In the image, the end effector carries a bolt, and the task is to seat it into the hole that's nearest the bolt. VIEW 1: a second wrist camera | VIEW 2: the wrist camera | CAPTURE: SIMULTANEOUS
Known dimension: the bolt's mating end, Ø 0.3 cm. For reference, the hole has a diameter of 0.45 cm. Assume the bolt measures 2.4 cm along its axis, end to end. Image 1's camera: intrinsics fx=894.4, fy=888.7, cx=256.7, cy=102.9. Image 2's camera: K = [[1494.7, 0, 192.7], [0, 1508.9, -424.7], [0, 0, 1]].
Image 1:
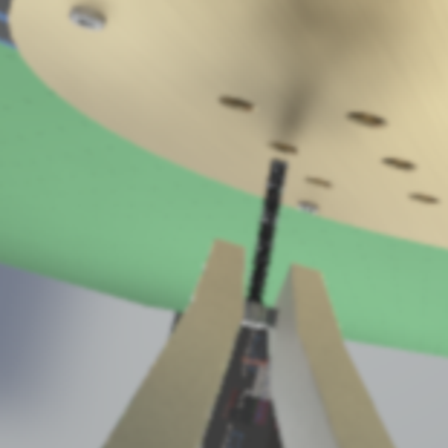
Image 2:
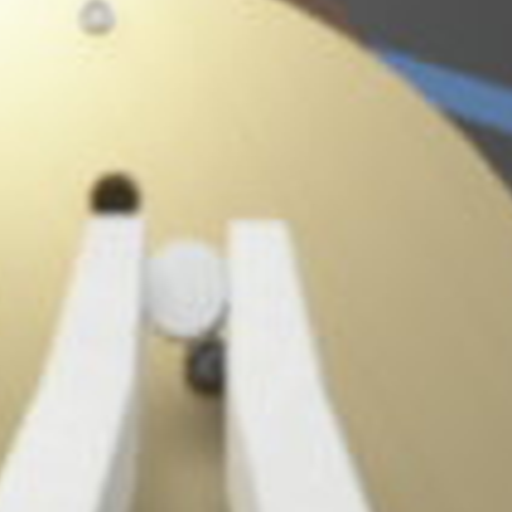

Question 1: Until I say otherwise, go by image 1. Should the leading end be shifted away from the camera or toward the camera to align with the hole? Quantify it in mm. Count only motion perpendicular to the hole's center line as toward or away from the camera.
0.0 mm
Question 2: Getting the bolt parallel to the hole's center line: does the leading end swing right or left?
right
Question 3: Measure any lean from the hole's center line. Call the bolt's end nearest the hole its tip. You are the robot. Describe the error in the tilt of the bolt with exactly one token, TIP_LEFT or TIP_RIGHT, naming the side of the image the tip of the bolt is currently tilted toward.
TIP_LEFT
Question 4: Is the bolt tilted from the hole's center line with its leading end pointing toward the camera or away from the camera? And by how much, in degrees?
1° toward
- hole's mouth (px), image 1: (283, 148)
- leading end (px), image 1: (280, 160)
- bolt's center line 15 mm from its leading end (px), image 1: (261, 262)
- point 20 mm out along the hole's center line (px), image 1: (248, 281)
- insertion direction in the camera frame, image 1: [0.25, -0.92, 0.29]
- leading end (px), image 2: (209, 362)
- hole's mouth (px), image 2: (209, 367)
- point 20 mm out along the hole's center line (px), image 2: (206, 308)
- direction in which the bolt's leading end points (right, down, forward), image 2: [0.09, 0.64, 0.76]
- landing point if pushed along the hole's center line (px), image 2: (209, 367)
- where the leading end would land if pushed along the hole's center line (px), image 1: (283, 148)
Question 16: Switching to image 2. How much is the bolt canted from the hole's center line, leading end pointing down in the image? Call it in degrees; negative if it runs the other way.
0
